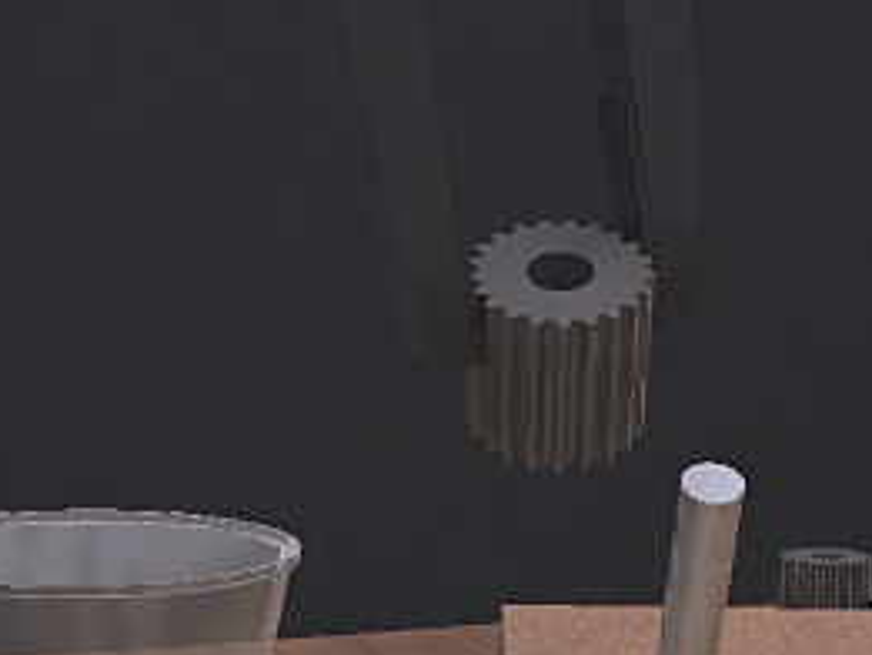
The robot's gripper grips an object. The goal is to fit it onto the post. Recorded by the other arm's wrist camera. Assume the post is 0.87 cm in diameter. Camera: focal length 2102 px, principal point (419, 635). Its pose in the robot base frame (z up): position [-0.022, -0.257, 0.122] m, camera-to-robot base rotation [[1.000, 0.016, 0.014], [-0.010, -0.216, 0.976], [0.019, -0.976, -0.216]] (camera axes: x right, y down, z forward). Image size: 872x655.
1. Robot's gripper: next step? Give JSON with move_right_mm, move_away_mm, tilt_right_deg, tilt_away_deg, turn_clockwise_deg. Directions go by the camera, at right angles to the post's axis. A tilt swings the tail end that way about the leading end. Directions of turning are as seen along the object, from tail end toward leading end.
{"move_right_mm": 22.6, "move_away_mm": -10.6, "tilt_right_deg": 2, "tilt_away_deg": 1, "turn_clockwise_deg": 0}

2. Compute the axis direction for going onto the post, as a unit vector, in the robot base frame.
[0.00, 0.50, -0.86]

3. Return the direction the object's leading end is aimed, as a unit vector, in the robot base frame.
[0.04, 0.52, -0.85]

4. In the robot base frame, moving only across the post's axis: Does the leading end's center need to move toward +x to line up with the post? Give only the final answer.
yes
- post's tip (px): (712, 483)
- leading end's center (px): (555, 415)
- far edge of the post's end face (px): (714, 463)
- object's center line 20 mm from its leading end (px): (559, 296)
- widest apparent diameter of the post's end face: 64 px
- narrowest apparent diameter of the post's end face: 39 px
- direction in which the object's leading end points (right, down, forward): [0.02, 0.72, 0.69]

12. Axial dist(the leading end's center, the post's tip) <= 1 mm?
yes
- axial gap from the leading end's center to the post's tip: 0.7 mm
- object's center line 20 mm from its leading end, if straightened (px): (565, 295)
